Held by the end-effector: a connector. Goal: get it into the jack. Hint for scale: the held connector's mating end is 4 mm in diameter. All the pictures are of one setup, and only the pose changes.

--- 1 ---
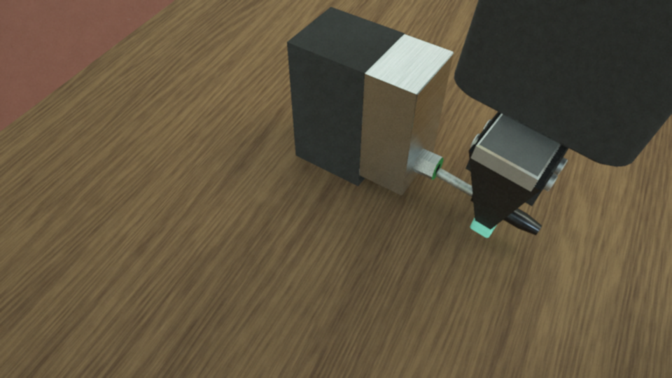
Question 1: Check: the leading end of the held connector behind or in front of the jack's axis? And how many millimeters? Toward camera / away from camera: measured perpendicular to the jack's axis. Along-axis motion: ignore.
0.0 mm
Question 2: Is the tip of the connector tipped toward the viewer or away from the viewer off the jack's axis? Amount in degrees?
2 deg toward
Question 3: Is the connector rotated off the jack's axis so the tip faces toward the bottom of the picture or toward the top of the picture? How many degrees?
6 deg up
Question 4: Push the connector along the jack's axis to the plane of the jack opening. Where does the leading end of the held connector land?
(436, 171)
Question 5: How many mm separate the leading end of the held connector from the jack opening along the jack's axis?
0.3 mm

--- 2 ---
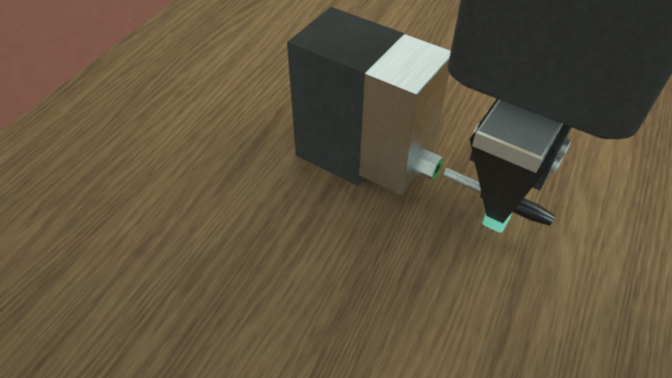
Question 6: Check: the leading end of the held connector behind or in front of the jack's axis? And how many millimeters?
0.0 mm
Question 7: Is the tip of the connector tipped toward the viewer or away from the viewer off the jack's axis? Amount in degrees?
0 deg
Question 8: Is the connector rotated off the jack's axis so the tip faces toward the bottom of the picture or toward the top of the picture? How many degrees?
0 deg
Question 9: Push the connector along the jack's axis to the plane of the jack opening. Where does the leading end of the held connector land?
(437, 168)
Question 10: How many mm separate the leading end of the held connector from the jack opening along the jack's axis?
2.9 mm

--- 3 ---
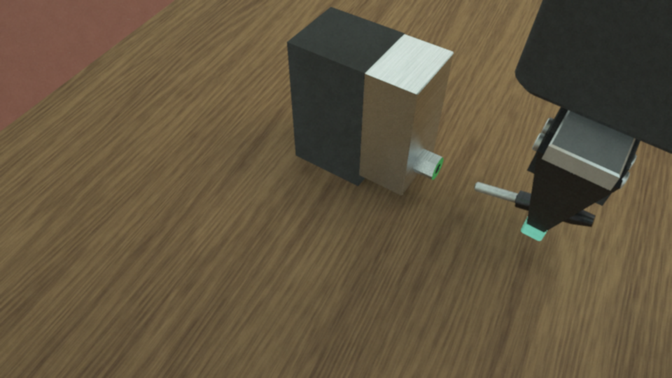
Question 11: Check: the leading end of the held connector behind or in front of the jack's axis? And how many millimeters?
4.1 mm behind
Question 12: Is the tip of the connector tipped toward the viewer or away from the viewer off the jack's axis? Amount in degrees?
8 deg away
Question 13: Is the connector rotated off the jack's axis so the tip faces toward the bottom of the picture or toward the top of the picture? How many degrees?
8 deg down
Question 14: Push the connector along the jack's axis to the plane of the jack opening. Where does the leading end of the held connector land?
(439, 169)
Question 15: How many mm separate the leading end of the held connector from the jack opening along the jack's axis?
16.6 mm

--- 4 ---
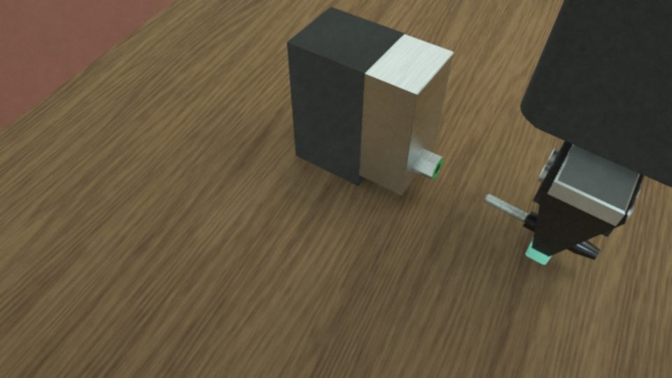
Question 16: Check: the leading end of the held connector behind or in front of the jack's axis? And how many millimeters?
2.3 mm behind
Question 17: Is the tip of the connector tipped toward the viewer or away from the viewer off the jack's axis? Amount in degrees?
2 deg toward
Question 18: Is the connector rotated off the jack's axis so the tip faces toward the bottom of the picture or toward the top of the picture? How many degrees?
3 deg up
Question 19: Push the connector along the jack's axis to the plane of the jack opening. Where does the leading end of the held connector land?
(436, 174)
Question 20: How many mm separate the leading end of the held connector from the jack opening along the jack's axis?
22.5 mm

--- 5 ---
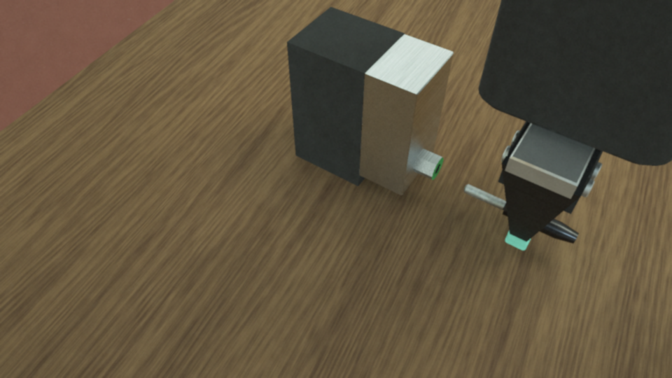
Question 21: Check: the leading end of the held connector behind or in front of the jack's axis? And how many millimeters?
2.7 mm behind
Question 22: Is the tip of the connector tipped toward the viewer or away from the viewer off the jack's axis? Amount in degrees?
0 deg
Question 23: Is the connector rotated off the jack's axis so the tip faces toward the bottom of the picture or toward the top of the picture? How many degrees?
0 deg
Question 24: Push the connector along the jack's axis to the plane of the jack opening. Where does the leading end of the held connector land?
(436, 174)
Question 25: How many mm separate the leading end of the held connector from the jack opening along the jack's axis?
13.3 mm
